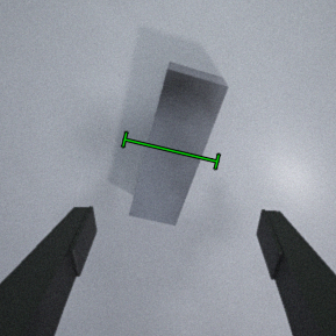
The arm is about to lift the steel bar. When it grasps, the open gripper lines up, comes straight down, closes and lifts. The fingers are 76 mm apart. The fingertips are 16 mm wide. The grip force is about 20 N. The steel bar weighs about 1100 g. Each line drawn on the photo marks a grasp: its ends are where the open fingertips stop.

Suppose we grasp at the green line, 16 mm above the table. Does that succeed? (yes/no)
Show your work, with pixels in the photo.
Open fingertips: (124, 139) and (217, 161)
Way in: clear.
The fingers overlap it by 9 mm from their tips.
Width at the pads: 42 mm
Once gripped, the pads press on it head-on.
Weight: about 1100 g
Center of mass: (172, 151), 2 mm horizontally from the middle of where it's gripped
The pads can hold that.
Answer: yes
